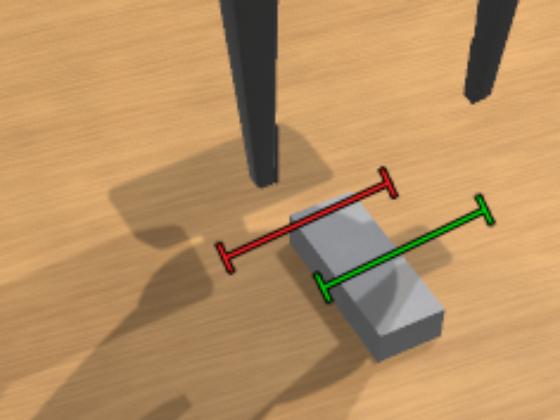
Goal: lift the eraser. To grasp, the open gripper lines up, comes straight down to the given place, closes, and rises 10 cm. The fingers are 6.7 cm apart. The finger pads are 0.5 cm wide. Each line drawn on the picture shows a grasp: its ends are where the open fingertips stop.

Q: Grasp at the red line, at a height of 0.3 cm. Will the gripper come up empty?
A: Yes
